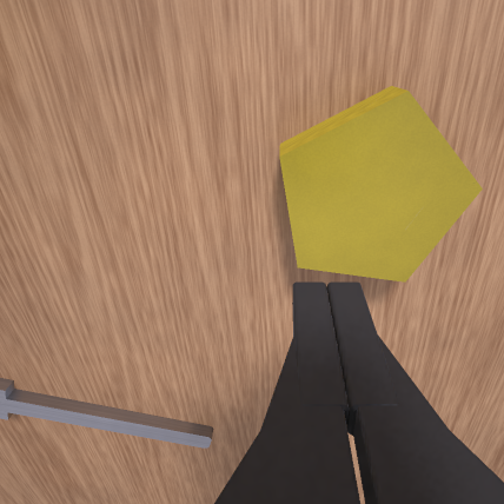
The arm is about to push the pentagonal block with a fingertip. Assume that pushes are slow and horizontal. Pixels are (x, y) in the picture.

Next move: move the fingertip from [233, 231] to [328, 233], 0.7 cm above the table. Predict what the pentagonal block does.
It slides, and turns counterclockwise by about 20° (seen from above).
